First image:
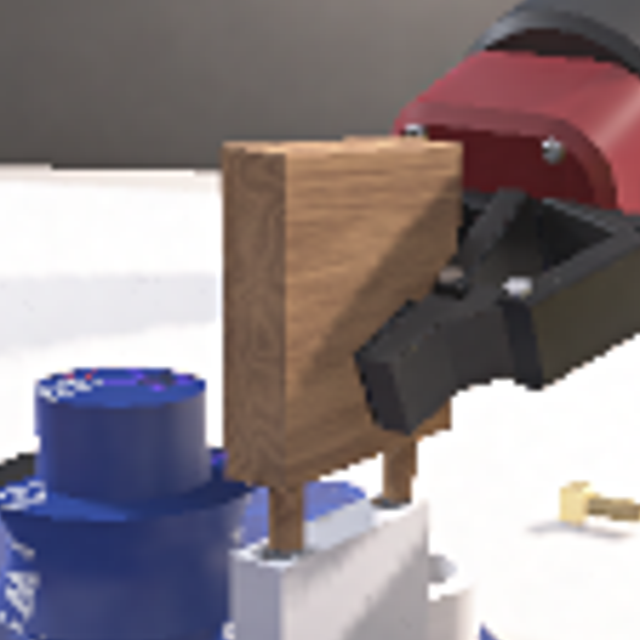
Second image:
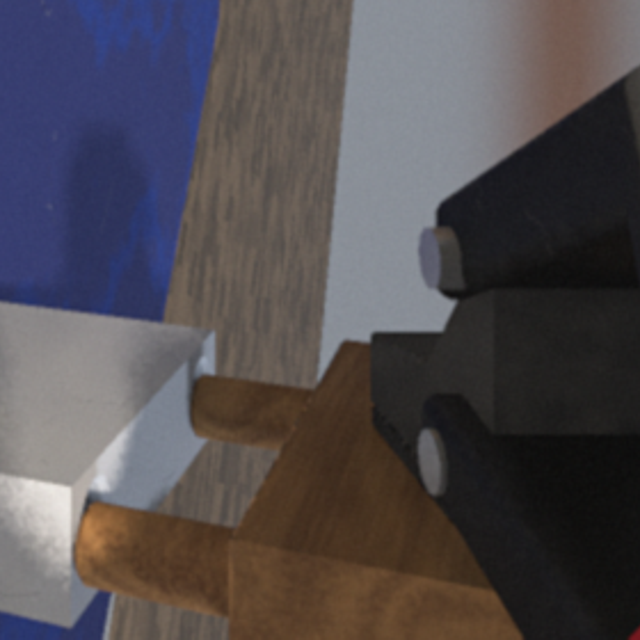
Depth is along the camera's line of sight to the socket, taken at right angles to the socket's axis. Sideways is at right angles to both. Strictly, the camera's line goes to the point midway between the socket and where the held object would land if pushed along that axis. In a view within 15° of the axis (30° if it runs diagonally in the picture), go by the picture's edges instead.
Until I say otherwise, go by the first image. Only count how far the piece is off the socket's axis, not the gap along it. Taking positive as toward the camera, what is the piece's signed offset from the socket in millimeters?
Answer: -2 mm
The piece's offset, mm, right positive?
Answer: 2 mm
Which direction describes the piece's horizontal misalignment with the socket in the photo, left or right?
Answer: Right
